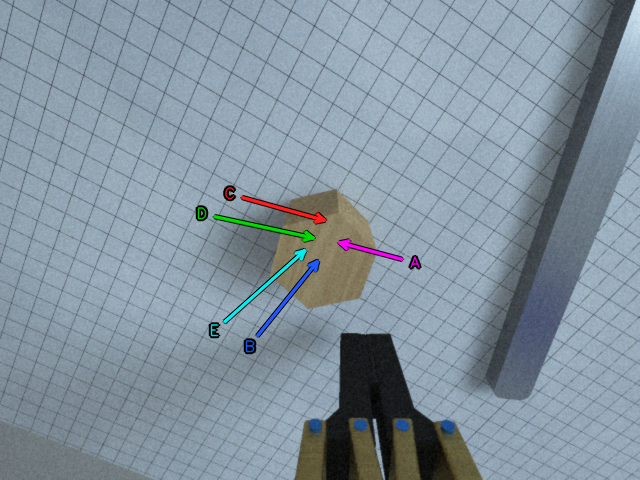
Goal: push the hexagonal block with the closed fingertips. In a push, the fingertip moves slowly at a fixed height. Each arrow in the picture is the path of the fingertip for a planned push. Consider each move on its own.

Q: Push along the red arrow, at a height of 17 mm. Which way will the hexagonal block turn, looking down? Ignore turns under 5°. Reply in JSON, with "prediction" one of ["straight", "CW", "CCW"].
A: {"prediction": "CW"}

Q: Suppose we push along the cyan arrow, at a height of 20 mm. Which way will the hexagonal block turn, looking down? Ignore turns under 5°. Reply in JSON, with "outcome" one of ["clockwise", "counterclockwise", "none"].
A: {"outcome": "clockwise"}

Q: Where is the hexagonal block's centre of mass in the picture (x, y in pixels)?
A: [323, 245]
